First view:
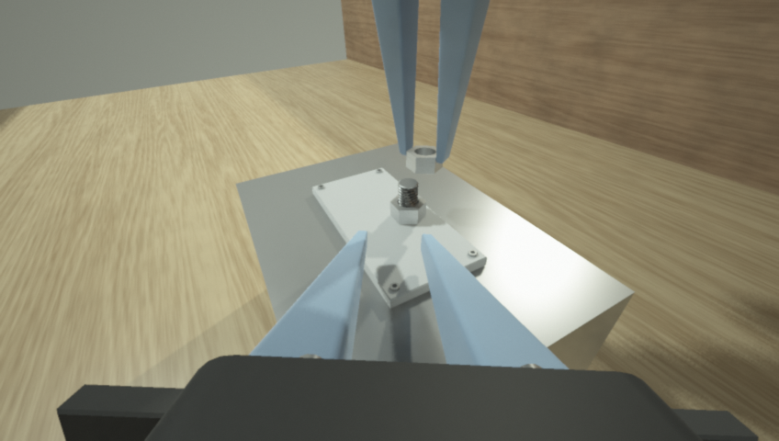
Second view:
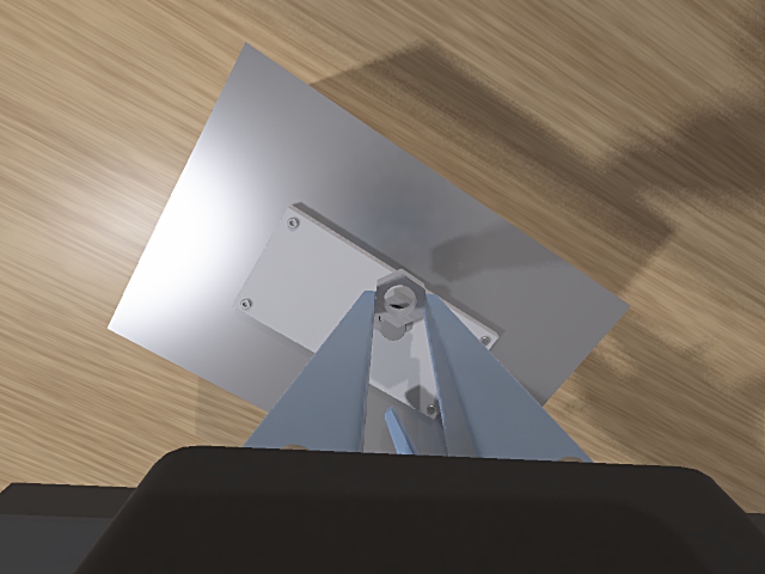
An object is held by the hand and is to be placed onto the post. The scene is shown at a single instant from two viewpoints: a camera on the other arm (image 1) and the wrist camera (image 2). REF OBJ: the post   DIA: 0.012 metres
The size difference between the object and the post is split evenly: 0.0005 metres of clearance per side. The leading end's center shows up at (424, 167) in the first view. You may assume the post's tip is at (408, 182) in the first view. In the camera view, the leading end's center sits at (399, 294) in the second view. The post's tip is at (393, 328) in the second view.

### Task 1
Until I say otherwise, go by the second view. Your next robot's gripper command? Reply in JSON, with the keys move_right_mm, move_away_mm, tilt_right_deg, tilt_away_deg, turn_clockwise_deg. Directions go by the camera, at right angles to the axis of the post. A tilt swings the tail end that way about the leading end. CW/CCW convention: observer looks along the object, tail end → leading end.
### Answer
{"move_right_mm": -3.4, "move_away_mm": 16.9, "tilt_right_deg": 0, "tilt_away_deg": 3, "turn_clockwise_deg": 0}
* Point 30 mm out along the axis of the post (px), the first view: (408, 132)
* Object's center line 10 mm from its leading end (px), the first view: (425, 151)
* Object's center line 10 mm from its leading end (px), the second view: (399, 301)
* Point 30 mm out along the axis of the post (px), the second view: (393, 363)
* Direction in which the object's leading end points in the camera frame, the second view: [0.00, -0.24, 0.97]
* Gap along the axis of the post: 2.6 mm
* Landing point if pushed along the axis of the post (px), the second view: (399, 292)
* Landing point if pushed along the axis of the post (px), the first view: (424, 171)
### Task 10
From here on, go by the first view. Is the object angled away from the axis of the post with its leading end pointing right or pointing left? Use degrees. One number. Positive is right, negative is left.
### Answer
-1.2
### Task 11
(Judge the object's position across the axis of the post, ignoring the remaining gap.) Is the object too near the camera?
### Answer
No
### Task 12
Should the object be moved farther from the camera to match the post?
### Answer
No
